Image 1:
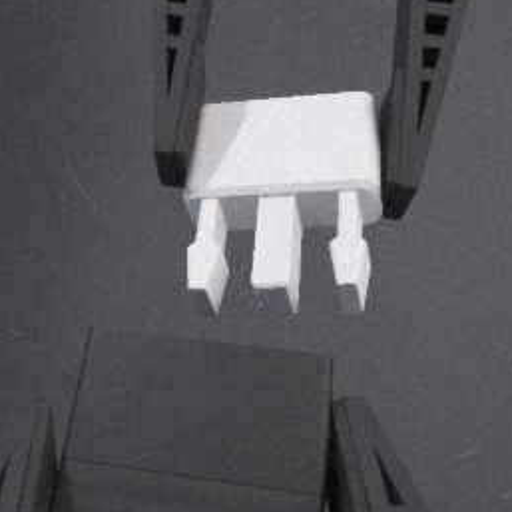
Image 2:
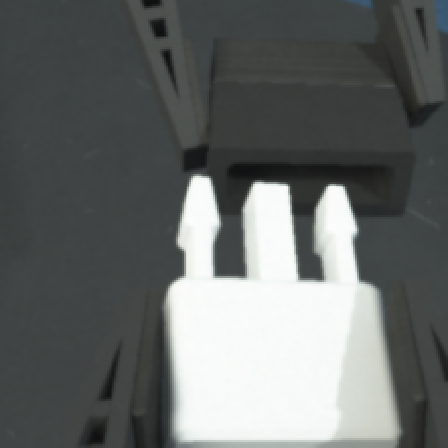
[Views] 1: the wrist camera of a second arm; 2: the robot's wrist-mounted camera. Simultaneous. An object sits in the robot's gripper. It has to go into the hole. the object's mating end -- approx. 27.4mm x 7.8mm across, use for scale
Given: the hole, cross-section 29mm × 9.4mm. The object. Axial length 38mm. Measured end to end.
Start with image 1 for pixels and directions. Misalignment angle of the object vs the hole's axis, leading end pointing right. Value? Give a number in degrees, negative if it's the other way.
+1

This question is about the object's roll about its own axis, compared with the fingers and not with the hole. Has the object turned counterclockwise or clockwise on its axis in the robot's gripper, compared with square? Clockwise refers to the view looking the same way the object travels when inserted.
clockwise

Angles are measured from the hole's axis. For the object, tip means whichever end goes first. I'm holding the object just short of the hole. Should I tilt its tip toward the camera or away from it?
Away from the camera.

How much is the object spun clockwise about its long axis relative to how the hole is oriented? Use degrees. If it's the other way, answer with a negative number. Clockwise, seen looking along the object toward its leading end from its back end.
+9

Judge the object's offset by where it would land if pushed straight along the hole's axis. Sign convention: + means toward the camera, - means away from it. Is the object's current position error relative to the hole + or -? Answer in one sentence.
The error is +.

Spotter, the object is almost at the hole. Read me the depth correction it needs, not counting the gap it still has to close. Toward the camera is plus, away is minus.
-6 mm
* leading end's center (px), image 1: (274, 300)
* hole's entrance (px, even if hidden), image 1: (213, 358)
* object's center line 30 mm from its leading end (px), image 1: (285, 149)
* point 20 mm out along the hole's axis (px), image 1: (230, 234)
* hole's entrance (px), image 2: (310, 183)
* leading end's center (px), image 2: (264, 195)
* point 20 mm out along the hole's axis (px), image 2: (321, 279)
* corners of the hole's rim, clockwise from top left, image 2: (227, 162), (396, 165), (389, 204), (224, 202)
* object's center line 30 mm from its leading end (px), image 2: (279, 387)
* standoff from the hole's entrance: 8 mm
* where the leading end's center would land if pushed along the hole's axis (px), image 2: (263, 160)
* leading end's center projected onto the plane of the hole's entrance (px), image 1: (269, 353)

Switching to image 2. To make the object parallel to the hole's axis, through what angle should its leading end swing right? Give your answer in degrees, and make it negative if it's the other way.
+1

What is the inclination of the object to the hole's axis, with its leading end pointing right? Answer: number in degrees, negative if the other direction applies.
-1

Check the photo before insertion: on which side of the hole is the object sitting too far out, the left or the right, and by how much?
The left, 8 mm

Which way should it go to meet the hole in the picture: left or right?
Right
